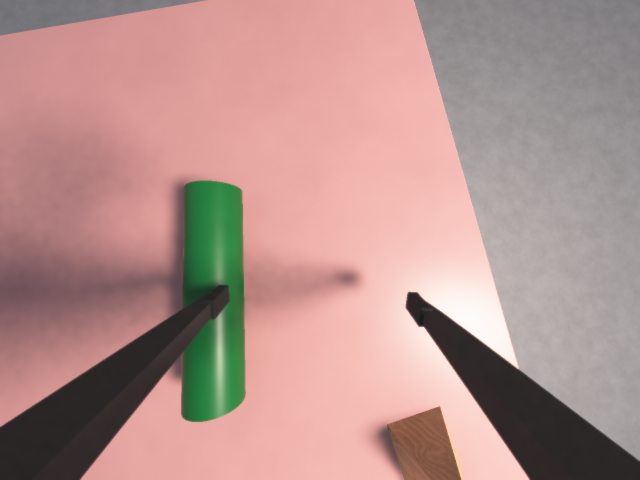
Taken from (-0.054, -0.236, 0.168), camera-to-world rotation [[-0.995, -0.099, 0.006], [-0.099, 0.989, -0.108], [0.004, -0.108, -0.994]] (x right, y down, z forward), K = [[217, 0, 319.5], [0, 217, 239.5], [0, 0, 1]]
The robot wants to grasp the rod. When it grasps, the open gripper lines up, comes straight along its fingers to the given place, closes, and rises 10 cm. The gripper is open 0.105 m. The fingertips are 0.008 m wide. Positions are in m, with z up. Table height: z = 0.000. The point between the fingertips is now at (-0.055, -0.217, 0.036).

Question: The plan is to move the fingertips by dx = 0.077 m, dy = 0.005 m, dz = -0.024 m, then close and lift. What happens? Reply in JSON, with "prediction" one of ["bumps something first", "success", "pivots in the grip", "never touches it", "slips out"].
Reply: {"prediction": "success"}

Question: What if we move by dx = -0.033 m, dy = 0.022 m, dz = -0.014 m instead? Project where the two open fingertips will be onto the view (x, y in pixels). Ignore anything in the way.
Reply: (283, 329) and (445, 335)

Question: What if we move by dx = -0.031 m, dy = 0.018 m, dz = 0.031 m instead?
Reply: (265, 351) and (503, 360)

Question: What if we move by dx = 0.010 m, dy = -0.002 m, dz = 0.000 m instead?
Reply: (213, 288) and (389, 295)

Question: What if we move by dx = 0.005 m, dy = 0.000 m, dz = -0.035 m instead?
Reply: (242, 286) and (380, 291)

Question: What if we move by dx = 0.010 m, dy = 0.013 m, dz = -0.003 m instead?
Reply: (211, 312) and (385, 319)
